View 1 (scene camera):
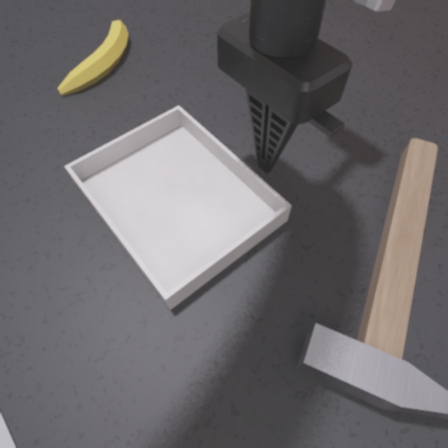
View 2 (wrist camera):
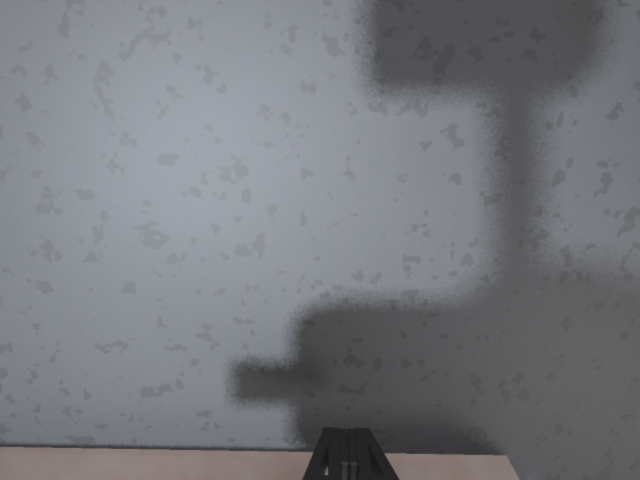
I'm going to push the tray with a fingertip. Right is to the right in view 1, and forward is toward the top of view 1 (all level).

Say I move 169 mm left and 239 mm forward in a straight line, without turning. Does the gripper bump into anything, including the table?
No
